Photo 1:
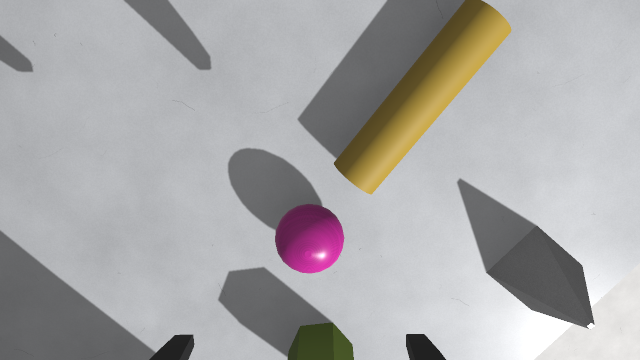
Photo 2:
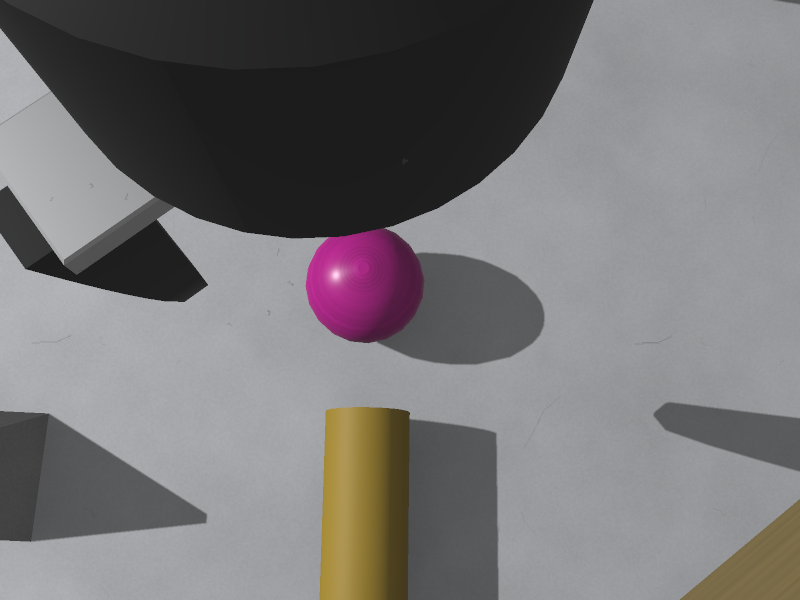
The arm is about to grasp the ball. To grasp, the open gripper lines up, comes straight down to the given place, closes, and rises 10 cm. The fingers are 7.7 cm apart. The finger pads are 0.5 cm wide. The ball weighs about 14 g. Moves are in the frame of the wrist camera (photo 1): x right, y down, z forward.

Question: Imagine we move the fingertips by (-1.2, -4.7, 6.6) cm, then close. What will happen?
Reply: A finger catches its edge, and pushes it aside.
